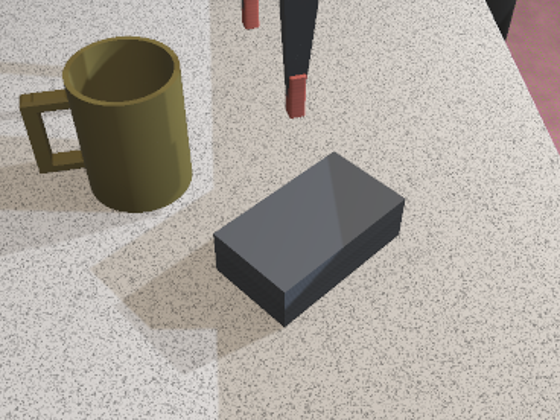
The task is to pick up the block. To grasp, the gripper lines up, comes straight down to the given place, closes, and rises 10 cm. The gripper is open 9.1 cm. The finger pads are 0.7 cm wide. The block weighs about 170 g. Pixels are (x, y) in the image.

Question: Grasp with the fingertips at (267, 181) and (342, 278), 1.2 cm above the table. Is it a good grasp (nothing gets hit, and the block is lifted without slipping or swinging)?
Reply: Yes
